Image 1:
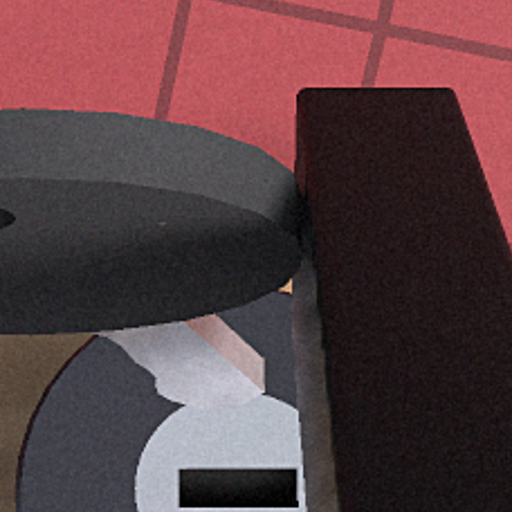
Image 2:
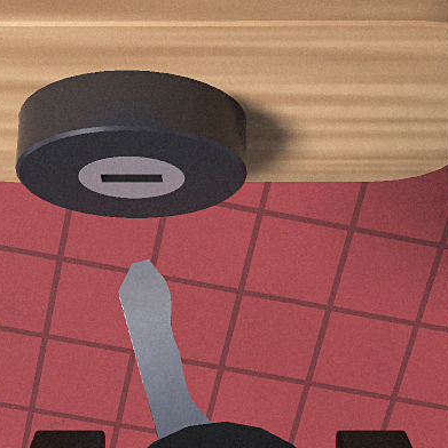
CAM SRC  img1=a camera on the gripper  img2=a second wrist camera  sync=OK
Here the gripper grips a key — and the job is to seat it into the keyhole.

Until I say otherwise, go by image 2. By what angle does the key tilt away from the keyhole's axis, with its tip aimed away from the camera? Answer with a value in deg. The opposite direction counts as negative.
9

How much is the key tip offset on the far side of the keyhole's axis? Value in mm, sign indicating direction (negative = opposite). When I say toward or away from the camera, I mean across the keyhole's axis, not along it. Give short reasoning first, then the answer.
Image 2: tip at [140, 265], keyhole at [131, 177]
Image 1: tip at [220, 392], keyhole at [238, 488]
Let g be the gap along the axis, d the offset away from image 2's camera, and s the offset to the right in image 2
s ≈ 1.4 mm
In image 2 it looks 10.3 mm out along the axis: 0.92 g + 0.39 d = 10.3
In image 1 it looks 5.5 mm out along the axis: 0.33 g + 0.94 d - 0.01 s = 5.5
Solving: g = 10.2 mm, d = 2.3 mm
So: 2.3

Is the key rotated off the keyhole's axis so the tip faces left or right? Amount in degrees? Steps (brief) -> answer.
Tip at [140, 265]
20 mm back along its center line: [186, 422]
If it were straight, that would be at [136, 436]
The difference has a component of 48.4 px right
At about 9.09 px/mm, that's 48.4 / 9.09 = 5.3 mm
Its back end leans asin(5.3 / 20) = 15° that way, so its tip points left
So: left, 15 deg

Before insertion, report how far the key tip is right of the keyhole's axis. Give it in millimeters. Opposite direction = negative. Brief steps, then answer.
Tip at [140, 265], keyhole at [131, 177]
Gap along the axis ≈ 10.2 mm
Pushed straight in, it lands at [142, 185]
Its miss has a component of 11.2 px right
Scale that way ≈ 8.28 px/mm
Offset = 11.2 / 8.28 = 1.4 mm
So: 1.4

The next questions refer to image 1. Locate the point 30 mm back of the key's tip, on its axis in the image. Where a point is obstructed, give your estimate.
[52, 254]

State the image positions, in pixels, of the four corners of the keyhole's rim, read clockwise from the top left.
[178, 468], [297, 468], [298, 507], [178, 508]

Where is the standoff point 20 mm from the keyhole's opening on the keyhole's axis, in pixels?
[245, 367]

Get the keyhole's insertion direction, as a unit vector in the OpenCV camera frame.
[0.00, 0.40, 0.92]

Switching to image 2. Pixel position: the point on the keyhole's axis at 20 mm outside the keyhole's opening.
[127, 340]

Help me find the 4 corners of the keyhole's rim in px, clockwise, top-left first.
[100, 173], [161, 173], [162, 182], [101, 182]

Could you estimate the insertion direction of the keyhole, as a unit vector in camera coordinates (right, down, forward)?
[0.00, -0.90, 0.44]

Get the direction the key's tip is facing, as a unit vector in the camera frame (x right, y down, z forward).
[-0.27, -0.79, 0.55]

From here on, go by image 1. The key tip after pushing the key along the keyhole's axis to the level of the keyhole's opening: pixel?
[218, 451]
